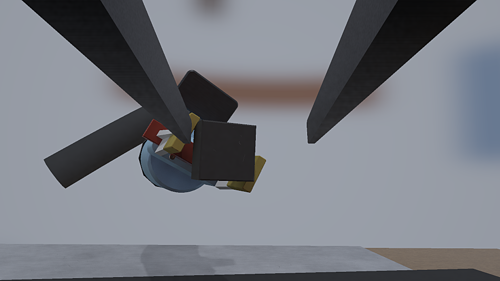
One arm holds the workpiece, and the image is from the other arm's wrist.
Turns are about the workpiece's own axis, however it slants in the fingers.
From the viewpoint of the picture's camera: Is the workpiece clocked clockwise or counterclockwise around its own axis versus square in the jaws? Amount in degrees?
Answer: 27° counterclockwise
